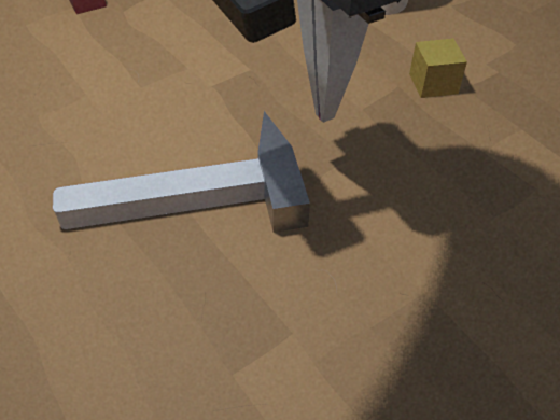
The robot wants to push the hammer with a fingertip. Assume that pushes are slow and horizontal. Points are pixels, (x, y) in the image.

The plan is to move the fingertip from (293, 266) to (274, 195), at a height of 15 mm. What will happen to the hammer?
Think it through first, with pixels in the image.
In the image, it goes mostly up.
The center of mass is at (269, 178).
The push's line passes through the center of mass.
Pushing up, through the center of mass, slides it with almost no turn.
Answer: It slides along with almost no turn.
